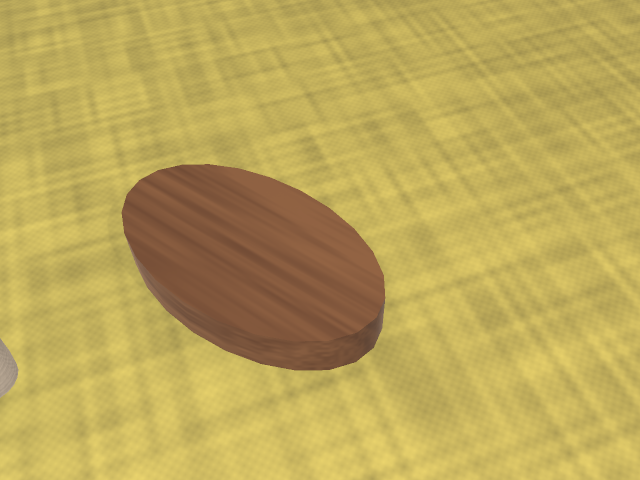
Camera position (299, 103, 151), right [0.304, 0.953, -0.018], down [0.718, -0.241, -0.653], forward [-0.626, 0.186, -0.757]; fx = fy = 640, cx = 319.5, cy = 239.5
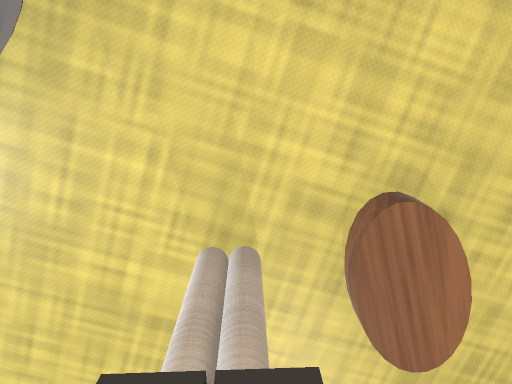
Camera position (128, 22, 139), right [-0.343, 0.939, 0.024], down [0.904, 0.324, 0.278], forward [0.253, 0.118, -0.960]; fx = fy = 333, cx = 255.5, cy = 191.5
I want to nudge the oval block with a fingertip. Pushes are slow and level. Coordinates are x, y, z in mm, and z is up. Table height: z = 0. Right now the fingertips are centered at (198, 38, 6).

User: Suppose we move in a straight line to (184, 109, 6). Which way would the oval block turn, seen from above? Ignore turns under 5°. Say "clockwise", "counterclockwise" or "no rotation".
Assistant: no rotation
